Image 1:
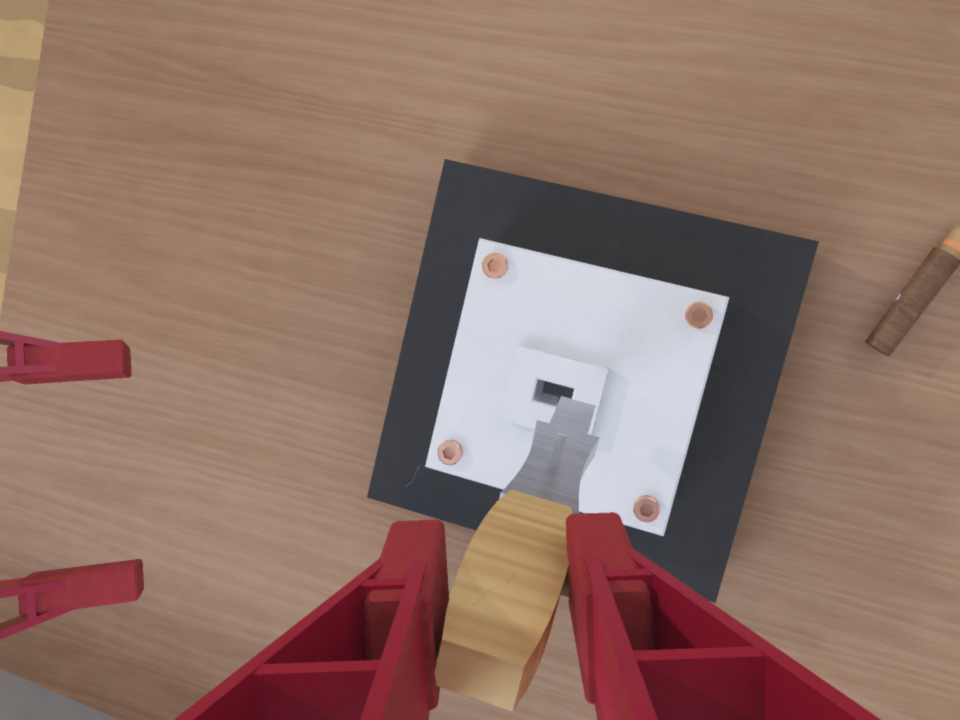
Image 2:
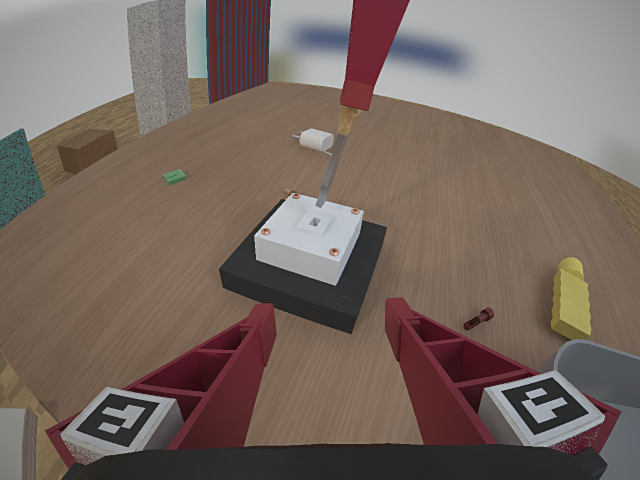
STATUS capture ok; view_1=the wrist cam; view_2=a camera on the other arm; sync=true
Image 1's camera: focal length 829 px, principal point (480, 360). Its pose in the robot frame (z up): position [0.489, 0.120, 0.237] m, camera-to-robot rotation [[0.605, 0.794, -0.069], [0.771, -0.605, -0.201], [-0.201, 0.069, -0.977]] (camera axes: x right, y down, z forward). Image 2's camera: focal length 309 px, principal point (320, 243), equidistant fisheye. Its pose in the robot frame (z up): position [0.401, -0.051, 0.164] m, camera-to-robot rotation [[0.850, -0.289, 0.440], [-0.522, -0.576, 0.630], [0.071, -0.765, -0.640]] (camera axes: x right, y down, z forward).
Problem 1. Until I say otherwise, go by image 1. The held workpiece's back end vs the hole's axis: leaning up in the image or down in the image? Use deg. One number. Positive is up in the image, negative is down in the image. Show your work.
Leading end at (576, 408)
50 mm back along its center line: (540, 505)
If it were straight, that would be at (549, 447)
The difference has a component of 59.2 px down in the image
At about 6.04 px/mm, that's 59.2 / 6.04 = 9.8 mm
Its back end leans asin(9.8 / 50) = 11° that way, so its leading end points up in the image
Answer: -11
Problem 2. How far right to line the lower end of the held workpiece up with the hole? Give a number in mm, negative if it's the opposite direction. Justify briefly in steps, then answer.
Leading end at (576, 408), hole at (553, 394)
Gap along the axis ≈ 9.8 mm
Pushed straight in, it lands at (580, 403)
Its miss has a component of 27.0 px right
Scale that way ≈ 4.29 px/mm
Offset = 27.0 / 4.29 = 6.3 mm
Answer: -6.3
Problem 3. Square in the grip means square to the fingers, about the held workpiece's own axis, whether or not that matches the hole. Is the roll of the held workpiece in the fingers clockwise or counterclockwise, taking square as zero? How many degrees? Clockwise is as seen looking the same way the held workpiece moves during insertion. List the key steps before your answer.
Across its leading end, its midline runs from (559, 404) to (593, 413)
Square in the fingers, that would run from (558, 408) to (594, 409)
So it's rolled about 15° clockwise
Answer: clockwise, 15°
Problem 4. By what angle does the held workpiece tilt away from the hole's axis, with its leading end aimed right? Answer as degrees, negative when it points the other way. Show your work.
Leading end at (576, 408)
50 mm back along its center line: (540, 505)
If it were straight, that would be at (549, 447)
The difference has a component of 9.4 px left
At about 6.09 px/mm, that's 9.4 / 6.09 = 1.5 mm
Its back end leans asin(1.5 / 50) = 2° that way, so its leading end points right
Answer: 2
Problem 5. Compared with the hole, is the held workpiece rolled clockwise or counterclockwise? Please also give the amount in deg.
clockwise, 1°
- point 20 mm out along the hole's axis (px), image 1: (542, 404)
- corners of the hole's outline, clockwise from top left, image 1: (537, 378), (574, 388), (568, 410), (532, 400)
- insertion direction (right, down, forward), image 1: [0.20, -0.07, 0.98]
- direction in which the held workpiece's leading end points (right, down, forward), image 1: [0.23, -0.26, 0.94]
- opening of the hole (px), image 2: (315, 221)
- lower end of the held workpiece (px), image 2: (320, 204)
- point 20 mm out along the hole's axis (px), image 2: (317, 195)
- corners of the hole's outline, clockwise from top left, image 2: (313, 217), (321, 218), (316, 226), (308, 224)
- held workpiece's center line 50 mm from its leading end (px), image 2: (342, 137)
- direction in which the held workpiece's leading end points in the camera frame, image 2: [-0.26, 0.71, 0.66]
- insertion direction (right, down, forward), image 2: [-0.07, 0.76, 0.64]
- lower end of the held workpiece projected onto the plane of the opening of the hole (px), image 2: (319, 216)
